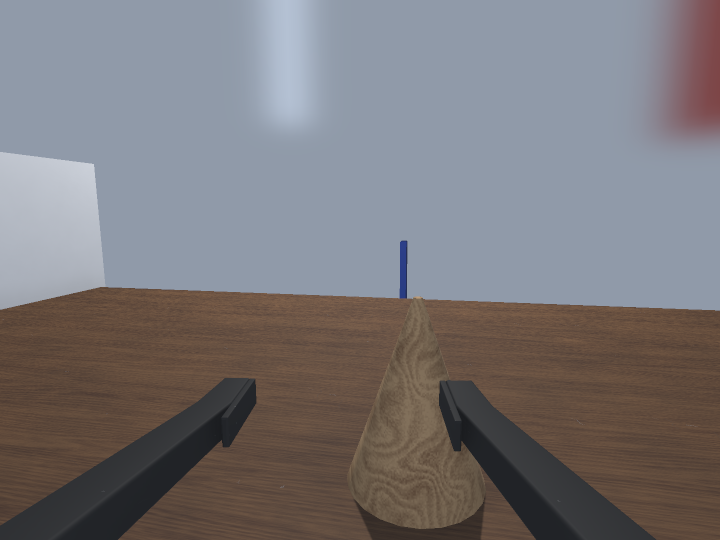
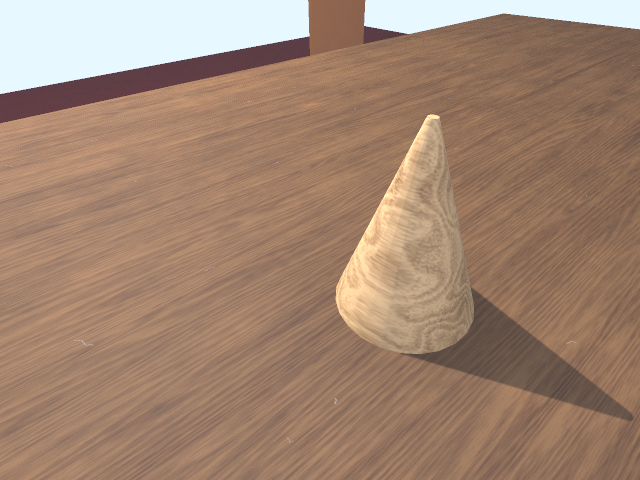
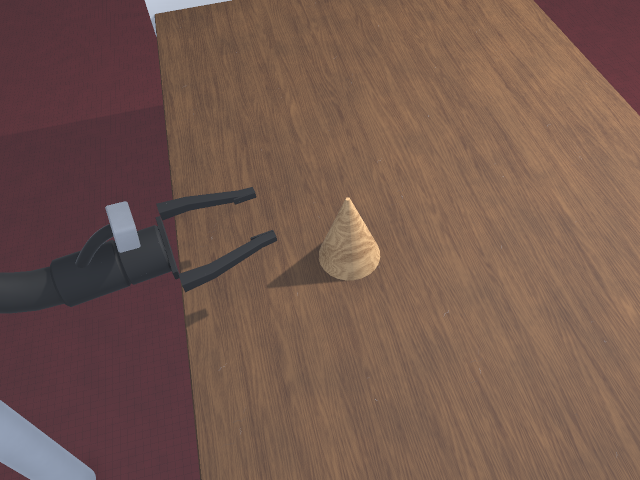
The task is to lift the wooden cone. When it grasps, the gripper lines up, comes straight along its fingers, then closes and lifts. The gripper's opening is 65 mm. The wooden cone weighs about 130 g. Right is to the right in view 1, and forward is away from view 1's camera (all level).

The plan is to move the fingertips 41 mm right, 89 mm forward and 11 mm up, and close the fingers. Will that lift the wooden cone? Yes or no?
No

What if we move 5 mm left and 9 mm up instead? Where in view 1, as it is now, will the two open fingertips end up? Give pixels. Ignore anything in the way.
(240, 366) and (424, 367)

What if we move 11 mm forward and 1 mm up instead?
(263, 376) and (433, 378)

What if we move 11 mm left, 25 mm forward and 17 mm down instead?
(247, 403) and (400, 405)

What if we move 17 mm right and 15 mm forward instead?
(307, 373) and (474, 375)

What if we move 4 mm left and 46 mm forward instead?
(271, 348) and (411, 349)

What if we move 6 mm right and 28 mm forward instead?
(287, 361) and (441, 363)

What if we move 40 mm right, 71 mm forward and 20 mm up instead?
(366, 295) and (492, 295)
